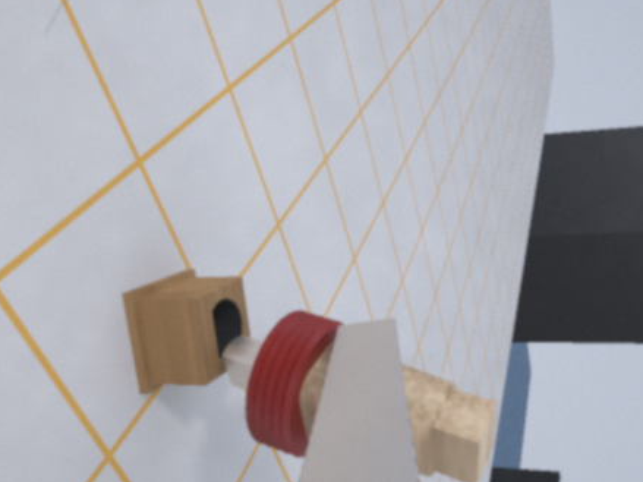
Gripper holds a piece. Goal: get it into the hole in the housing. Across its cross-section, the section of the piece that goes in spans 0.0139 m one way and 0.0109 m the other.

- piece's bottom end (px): x=235, y=360
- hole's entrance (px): x=226, y=328
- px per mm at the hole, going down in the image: 3.7
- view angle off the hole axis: 57 degrees
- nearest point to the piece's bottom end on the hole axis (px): x=237, y=328
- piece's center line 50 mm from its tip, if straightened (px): x=413, y=364
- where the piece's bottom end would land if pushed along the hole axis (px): x=223, y=359
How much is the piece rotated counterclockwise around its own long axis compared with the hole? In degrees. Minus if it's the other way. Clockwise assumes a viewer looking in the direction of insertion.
25
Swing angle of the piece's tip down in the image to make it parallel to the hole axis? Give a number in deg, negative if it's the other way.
15
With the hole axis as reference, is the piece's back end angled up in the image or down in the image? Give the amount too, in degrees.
down, 15 degrees
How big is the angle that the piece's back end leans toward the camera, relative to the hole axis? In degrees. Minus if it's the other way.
1
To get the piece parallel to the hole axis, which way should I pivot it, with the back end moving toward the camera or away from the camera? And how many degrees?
away, 1 degree
